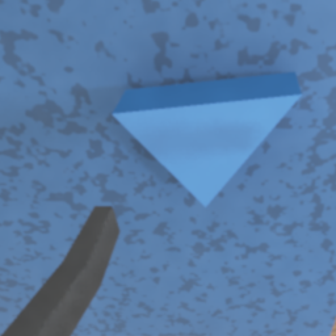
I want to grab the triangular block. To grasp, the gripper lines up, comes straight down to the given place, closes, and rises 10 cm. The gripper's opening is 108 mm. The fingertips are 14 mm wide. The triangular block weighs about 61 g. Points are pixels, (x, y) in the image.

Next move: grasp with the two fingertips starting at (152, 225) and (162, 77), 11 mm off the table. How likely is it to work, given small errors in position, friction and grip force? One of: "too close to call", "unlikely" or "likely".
too close to call
